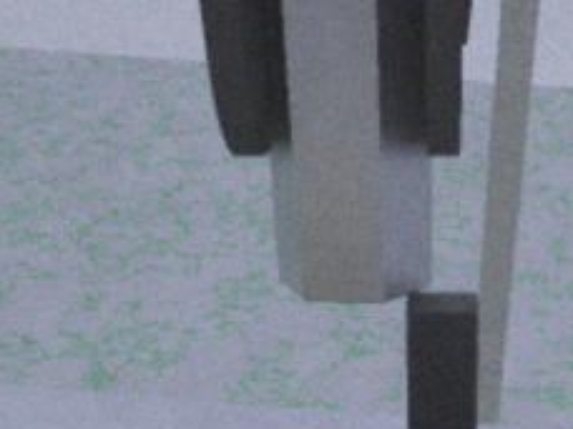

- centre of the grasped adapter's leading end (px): (355, 286)
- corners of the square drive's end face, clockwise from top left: (407, 292), (477, 292), (479, 311), (405, 311)
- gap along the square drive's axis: 0.02 cm
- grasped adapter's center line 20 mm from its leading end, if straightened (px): (344, 37)

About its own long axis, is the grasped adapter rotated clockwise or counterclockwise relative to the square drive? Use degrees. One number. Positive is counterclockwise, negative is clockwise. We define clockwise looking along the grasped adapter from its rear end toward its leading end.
25

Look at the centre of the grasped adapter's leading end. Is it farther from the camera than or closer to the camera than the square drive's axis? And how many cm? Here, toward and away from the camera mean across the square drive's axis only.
farther, 0.52 cm

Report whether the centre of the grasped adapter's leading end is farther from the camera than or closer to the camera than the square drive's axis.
farther

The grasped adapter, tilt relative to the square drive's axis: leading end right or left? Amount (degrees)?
0°
